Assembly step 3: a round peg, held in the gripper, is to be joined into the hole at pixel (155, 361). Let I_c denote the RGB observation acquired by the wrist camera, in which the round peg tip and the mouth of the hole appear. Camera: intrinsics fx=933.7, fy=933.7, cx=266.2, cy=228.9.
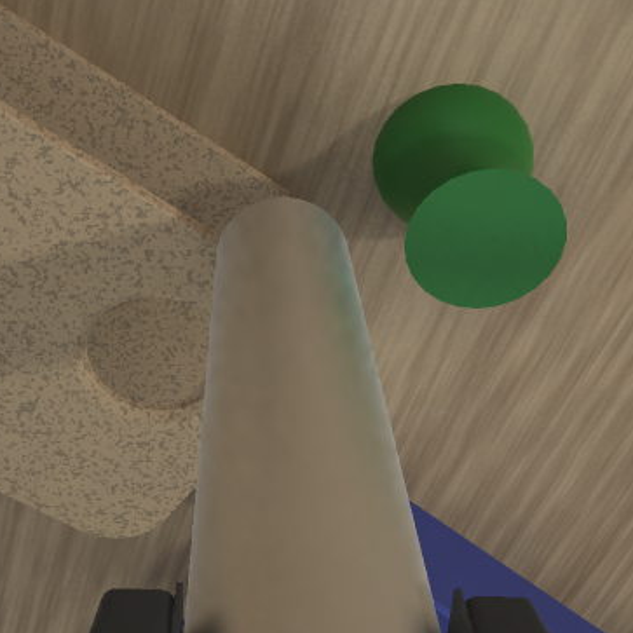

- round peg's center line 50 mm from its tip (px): (293, 405)
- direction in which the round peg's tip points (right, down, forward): [-0.02, -0.38, 0.93]
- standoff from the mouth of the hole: 3.6 mm
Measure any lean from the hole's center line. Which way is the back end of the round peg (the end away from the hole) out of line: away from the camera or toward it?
Toward it
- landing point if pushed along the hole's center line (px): (282, 249)
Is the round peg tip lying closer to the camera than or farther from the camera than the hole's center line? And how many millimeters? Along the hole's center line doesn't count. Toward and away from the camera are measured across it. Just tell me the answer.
closer, 29.0 mm
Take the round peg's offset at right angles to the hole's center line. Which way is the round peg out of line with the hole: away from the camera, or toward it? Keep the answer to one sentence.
It is out of line toward the camera.
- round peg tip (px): (282, 259)
